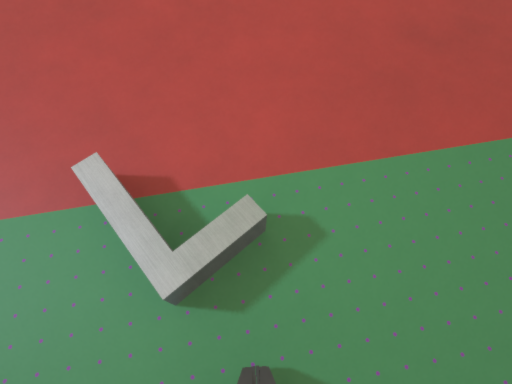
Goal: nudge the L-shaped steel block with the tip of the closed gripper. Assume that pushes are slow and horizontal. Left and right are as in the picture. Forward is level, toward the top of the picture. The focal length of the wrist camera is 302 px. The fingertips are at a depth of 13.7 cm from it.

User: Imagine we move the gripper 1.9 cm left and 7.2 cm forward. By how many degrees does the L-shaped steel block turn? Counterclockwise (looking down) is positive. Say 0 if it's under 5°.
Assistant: 20
